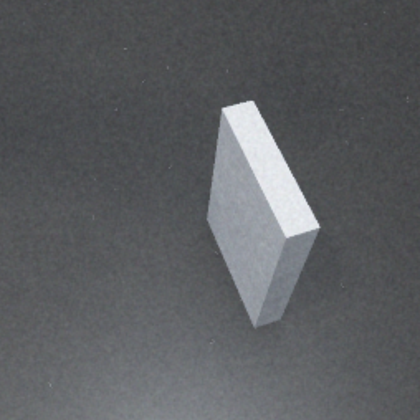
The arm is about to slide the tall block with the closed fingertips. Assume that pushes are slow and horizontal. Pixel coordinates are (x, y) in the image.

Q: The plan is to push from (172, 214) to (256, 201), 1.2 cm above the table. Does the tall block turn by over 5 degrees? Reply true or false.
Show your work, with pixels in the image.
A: In the image, it goes mostly right.
The center of mass is at (253, 222). Projected to the push's height, it's at (244, 256).
The push's line passes above the center of mass.
Pushing right, above the center of mass, turns it clockwise.
Answer: true
